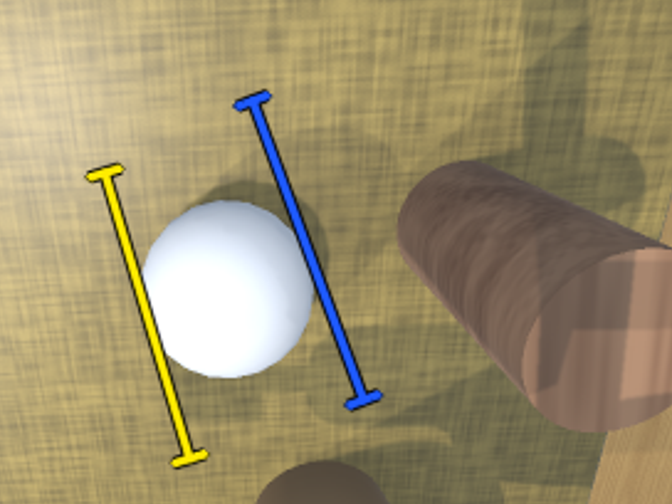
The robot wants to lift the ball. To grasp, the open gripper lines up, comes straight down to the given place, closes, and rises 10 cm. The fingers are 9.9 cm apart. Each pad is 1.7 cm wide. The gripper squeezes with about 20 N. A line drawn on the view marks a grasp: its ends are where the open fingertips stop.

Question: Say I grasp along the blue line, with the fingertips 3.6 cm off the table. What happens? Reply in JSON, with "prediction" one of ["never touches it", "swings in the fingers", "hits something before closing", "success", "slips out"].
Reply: {"prediction": "slips out"}
